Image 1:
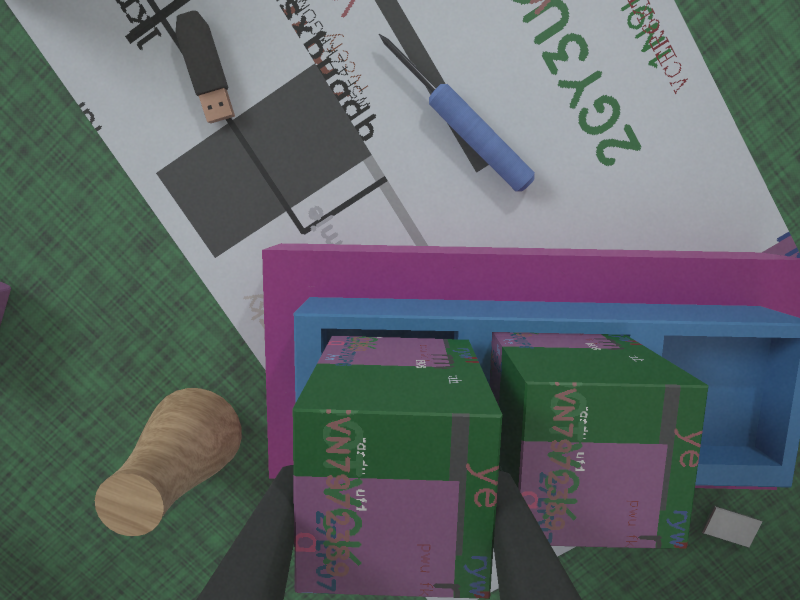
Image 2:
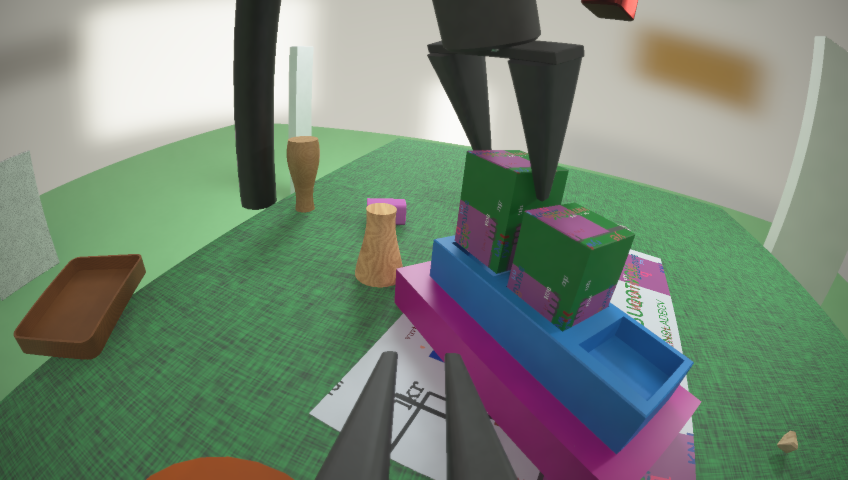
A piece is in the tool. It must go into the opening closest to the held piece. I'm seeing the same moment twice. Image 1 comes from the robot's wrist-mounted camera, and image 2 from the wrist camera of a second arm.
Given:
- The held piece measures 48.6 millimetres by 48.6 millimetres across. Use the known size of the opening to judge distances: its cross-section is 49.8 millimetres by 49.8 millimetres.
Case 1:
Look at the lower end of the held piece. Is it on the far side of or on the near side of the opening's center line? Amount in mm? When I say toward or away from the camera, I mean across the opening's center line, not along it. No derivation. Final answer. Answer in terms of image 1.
1.1 mm to the far side

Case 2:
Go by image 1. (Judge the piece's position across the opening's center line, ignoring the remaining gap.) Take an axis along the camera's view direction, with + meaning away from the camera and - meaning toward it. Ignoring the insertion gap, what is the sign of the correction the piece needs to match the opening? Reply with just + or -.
-

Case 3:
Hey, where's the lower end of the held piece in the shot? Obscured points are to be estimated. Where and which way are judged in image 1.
(398, 401)

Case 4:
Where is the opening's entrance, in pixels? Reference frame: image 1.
(388, 395)

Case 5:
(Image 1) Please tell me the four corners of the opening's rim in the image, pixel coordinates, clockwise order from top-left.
(321, 328), (458, 331), (453, 458), (322, 455)

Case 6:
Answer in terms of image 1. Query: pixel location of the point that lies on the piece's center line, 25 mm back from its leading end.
(397, 431)

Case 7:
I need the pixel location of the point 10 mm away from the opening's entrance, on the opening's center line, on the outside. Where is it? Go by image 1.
(387, 405)

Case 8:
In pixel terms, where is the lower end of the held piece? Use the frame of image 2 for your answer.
(500, 250)

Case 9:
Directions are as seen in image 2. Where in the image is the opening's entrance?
(497, 251)

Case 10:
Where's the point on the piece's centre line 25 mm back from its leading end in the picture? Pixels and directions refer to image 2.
(507, 219)

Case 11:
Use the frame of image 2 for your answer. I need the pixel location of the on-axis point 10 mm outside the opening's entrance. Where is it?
(500, 239)

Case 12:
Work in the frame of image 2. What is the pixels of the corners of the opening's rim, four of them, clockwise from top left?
(451, 242), (500, 232), (544, 261), (493, 276)

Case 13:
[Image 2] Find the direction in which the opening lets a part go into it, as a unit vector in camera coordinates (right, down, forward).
[-0.09, 0.88, 0.46]

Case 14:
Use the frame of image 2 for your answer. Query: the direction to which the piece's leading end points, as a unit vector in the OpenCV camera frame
[-0.09, 0.88, 0.46]

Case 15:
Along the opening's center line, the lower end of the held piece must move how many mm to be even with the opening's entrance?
3.3 mm

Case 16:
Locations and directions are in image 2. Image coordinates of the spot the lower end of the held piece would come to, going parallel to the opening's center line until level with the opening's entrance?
(499, 254)

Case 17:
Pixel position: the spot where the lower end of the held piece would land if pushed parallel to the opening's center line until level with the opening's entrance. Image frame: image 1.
(398, 398)
